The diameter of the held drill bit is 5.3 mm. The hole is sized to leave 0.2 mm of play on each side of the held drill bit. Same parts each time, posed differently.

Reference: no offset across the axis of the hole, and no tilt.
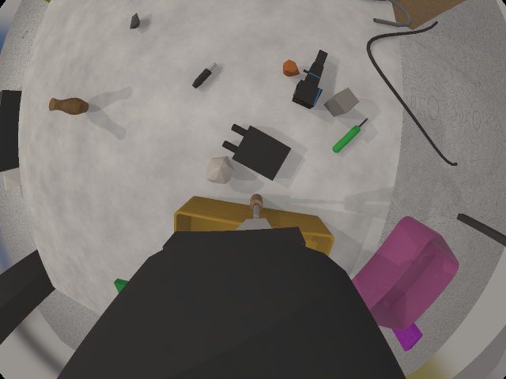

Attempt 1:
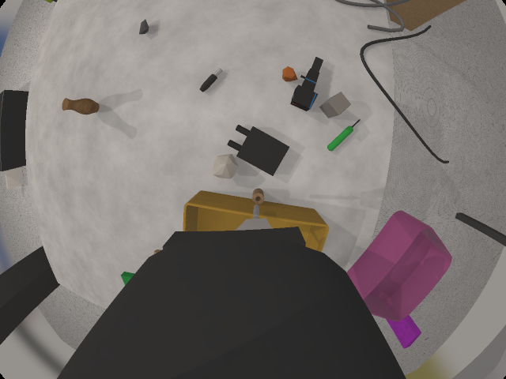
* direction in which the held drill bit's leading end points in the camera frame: [0.02, -0.25, 0.97]
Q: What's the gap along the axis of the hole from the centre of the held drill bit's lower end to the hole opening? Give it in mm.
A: Can't tell exactly at this size: probably 9 to 31 mm. A closer look would settle it.

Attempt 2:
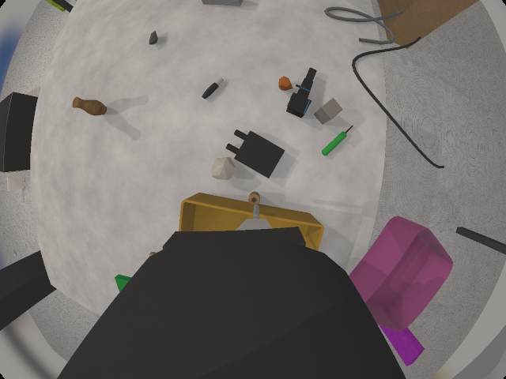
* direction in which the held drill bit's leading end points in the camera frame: [0.02, -0.25, 0.97]
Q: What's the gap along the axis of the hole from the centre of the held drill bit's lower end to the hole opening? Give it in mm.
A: Can't tell exactly from nearly end-on: probably 13 to 36 mm. A look from the side would settle it.

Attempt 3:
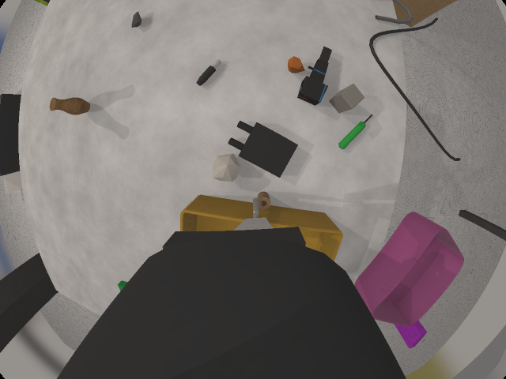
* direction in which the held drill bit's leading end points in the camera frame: [0.00, -0.37, 0.93]
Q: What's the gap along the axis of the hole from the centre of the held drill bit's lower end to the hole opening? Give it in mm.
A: Can't tell exactly at this size: probably 0 to 7 mm. A closer look would settle it.

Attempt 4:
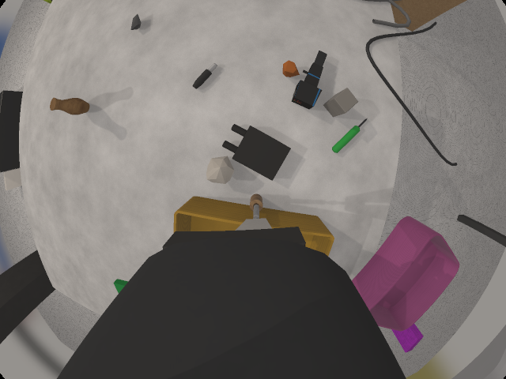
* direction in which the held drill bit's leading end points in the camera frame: [0.02, -0.25, 0.97]
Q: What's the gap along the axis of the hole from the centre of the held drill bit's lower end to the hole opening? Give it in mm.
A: Can't tell exactly at this size: probably 0 to 9 mm. A closer look would settle it.

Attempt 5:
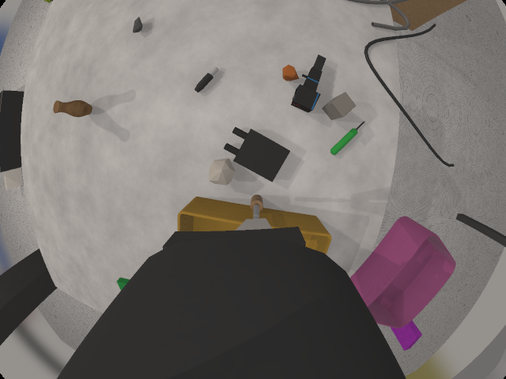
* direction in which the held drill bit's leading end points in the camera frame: [0.02, -0.25, 0.97]
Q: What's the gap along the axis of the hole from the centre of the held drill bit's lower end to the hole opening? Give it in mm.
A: Can't tell exactly at this size: probably 0 to 17 mm. A closer look would settle it.

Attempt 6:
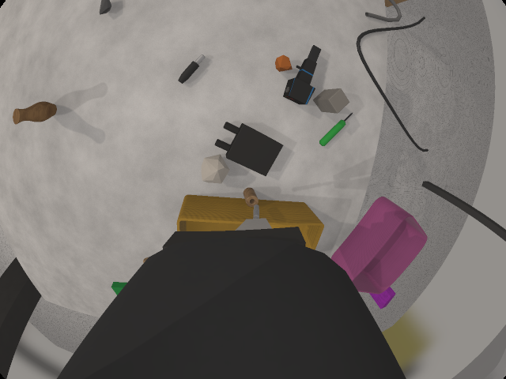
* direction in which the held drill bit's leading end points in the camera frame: [0.02, -0.25, 0.97]
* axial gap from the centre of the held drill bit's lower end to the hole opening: 14.4 mm
